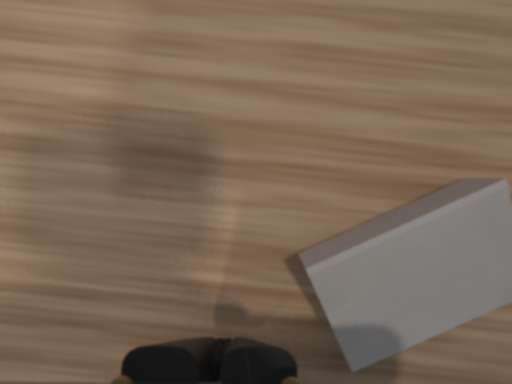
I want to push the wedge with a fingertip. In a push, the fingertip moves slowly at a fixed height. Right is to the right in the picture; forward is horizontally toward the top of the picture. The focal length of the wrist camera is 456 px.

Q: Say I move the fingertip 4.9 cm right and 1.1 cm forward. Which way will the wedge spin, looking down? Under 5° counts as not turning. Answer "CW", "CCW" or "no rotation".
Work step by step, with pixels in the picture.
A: The push goes from (224, 346) to (384, 312).
In the picture, it goes mostly right.
The center of mass is at (409, 264).
The push's line passes below the center of mass.
Pushing right, below the center of mass, turns it counterclockwise.
Answer: CCW
